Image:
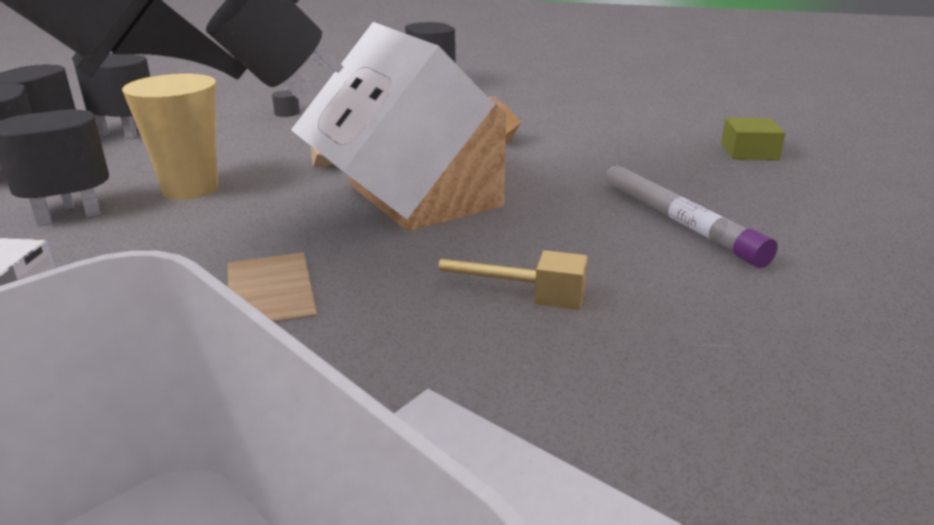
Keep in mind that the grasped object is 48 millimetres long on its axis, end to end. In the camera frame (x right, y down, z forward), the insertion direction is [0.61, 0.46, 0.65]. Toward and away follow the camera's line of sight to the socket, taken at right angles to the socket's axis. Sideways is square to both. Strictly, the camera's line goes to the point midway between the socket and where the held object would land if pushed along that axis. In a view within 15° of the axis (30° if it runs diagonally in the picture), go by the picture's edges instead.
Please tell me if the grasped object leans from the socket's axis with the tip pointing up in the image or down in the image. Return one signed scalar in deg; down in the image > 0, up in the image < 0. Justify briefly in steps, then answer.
Tip at (318, 82)
30 mm back along its center line: (267, 33)
If it were straight, that would be at (266, 38)
The difference has a component of 4.6 px up in the image
At about 2.36 px/mm, that's 4.6 / 2.36 = 1.9 mm
Its back end leans asin(1.9 / 30) = 4° that way, so its tip points down in the image
Answer: 4
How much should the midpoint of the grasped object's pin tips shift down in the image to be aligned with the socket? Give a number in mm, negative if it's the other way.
-2.5
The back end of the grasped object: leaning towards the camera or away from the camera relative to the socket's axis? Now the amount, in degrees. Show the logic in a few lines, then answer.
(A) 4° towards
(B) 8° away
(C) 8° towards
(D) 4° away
If it were straight, the grasped object would be seen about 66° from end-on
It's seen about 74° from end-on
Its back end leans 74 - 66 = 8° away from the camera, so its tip points towards the camera
Answer: B
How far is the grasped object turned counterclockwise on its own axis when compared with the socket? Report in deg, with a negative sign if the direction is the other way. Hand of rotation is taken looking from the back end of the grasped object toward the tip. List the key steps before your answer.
Across its tip, its midline runs from (301, 101) to (335, 63)
Matched to the socket, that would run from (301, 101) to (335, 63)
So it's rolled about 0°
Answer: 0
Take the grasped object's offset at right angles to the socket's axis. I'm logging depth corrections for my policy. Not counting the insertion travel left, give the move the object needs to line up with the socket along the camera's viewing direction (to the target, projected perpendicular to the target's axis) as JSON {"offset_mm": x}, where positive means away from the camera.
{"offset_mm": -2.0}
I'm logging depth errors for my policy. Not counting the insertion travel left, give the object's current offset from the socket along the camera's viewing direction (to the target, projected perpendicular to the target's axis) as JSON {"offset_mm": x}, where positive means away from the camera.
{"offset_mm": 2.0}
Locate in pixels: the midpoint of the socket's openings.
(353, 104)
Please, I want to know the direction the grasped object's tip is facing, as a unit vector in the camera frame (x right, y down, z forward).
[0.62, 0.56, 0.55]
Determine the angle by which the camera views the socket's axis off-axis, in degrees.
63°
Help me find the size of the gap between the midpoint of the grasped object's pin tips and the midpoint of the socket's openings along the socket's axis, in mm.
19.1 mm
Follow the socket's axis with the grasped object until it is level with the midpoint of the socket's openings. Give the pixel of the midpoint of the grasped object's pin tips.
(348, 107)
